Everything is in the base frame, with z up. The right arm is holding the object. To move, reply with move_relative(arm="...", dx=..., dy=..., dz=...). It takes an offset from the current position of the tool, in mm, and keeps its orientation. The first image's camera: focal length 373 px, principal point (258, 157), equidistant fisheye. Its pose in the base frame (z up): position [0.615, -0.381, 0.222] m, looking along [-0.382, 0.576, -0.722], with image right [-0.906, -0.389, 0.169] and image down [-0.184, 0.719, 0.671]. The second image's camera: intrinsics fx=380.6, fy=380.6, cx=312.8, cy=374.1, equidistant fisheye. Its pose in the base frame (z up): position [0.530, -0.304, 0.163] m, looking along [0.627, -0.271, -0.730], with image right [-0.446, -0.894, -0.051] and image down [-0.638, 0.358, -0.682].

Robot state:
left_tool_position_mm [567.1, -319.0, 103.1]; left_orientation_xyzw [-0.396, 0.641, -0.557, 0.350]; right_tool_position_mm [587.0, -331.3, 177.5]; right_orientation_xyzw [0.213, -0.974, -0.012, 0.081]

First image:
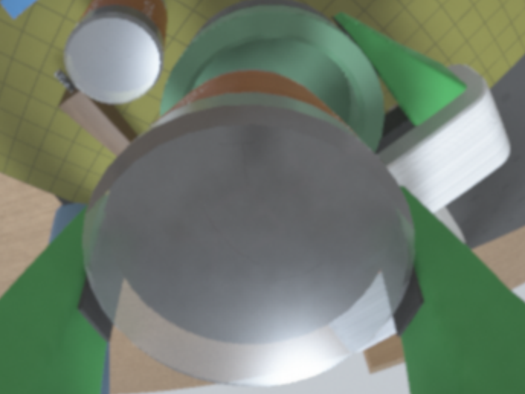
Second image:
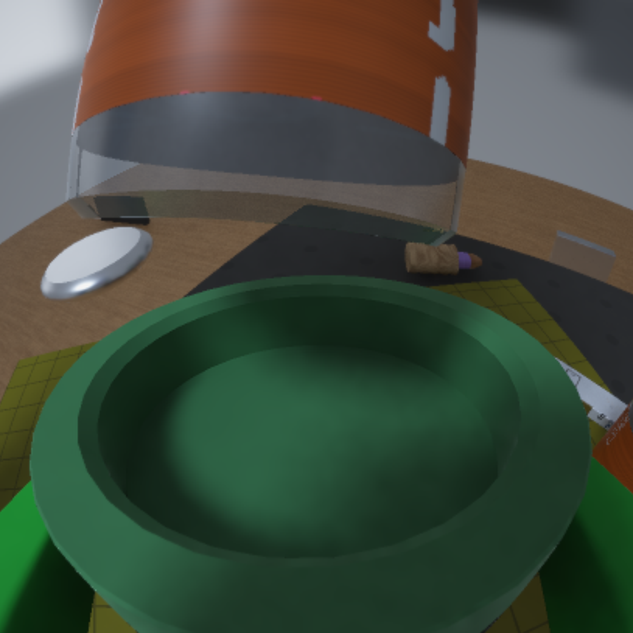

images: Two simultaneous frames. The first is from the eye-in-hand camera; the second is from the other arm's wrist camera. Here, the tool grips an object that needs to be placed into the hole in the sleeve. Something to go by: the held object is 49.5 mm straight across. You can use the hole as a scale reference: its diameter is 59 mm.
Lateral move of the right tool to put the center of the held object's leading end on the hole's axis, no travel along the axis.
move_relative(arm="right", dx=-6.6, dy=-2.7, dz=1.2)
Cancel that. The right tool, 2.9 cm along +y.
move_relative(arm="right", dx=0.0, dy=29.0, dz=0.0)
